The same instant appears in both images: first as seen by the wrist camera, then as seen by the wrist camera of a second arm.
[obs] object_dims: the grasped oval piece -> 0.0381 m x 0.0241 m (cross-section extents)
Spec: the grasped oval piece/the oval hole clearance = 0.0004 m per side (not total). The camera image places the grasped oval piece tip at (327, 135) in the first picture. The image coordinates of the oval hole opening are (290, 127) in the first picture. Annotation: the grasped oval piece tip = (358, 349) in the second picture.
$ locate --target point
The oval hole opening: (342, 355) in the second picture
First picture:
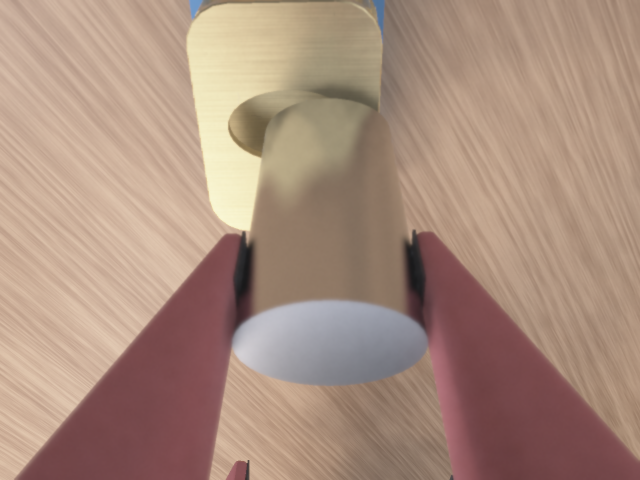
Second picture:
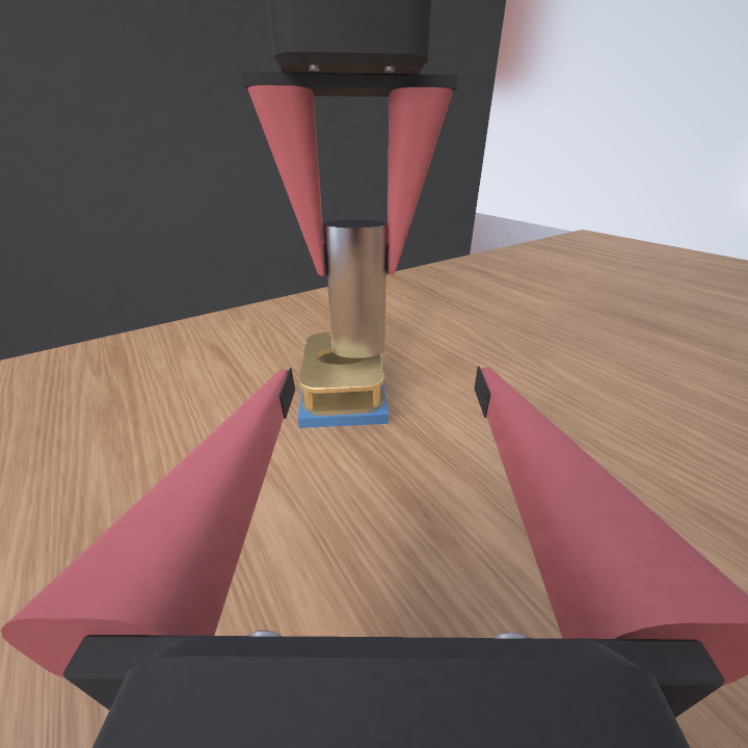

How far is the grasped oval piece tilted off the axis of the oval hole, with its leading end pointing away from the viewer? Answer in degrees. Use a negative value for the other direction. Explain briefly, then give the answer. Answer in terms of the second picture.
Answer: If it were straight, the grasped oval piece would be seen about 60° from end-on
It's seen about 60° from end-on
Its tail end leans 60 - 60 = 0°
Answer: 0
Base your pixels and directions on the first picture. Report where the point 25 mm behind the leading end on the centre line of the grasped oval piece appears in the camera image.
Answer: (328, 179)
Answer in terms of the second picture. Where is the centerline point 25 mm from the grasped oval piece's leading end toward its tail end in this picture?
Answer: (357, 317)
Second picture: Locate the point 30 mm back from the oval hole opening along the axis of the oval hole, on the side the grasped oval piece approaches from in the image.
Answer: (340, 317)
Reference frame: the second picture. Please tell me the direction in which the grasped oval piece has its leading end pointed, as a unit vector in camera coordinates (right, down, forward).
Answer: [0.00, 0.84, 0.55]
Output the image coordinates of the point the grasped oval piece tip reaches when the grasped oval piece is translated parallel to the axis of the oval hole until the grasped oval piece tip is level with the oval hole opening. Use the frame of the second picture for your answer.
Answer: (358, 355)
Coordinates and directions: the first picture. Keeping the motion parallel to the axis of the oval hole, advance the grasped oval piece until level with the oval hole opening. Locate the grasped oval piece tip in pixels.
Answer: (327, 128)
